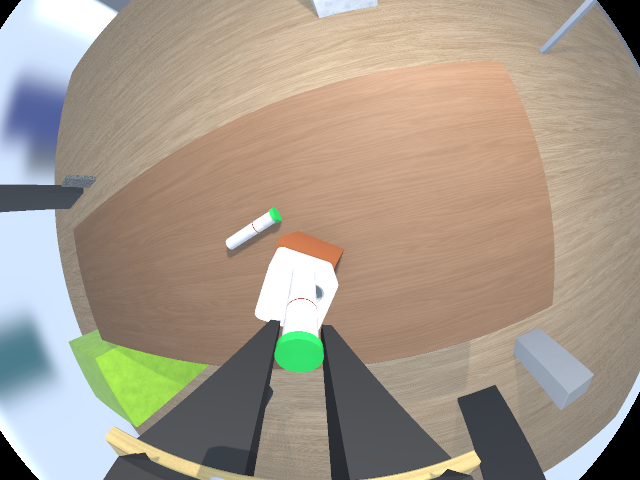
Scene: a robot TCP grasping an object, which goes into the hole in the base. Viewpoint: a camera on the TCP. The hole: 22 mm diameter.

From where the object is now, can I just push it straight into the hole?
Not yet. Swing the object's tail end 3° toward the viewer, pivoting on its tip. Shift the object 7 mm to the right and 24 mm away from the viewer. Then slide it straight in.
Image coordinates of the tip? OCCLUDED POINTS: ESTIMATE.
x=303, y=273
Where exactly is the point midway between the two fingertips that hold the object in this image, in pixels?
x=300, y=327
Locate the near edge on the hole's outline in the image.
x=311, y=285
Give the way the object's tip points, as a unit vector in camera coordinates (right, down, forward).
[0.00, -0.22, 0.97]
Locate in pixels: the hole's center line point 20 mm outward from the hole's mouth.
x=311, y=305
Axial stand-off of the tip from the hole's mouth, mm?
1 mm
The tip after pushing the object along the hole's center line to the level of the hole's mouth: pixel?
x=303, y=273
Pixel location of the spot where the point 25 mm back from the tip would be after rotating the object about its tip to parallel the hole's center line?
x=303, y=283
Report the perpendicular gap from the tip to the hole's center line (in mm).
25
